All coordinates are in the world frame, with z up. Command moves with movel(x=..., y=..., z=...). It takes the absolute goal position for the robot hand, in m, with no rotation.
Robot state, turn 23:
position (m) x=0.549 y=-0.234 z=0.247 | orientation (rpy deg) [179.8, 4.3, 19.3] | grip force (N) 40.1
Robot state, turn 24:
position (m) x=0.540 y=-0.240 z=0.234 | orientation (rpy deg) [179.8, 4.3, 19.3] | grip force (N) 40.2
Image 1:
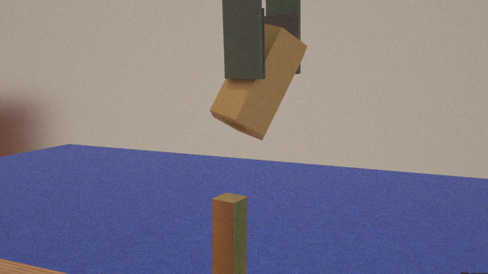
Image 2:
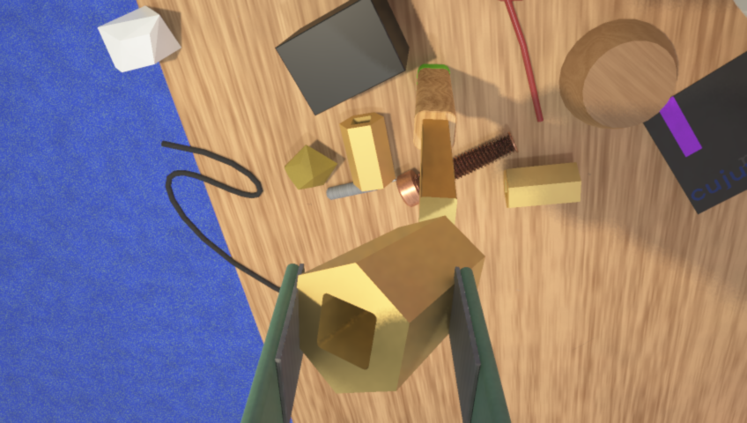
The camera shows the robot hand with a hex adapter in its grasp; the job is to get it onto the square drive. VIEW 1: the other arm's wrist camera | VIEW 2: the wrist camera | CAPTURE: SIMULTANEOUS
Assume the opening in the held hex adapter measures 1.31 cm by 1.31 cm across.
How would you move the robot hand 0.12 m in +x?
movel(x=0.660, y=-0.240, z=0.234)

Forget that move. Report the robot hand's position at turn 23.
x=0.549 y=-0.234 z=0.247

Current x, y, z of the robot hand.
x=0.540 y=-0.240 z=0.234
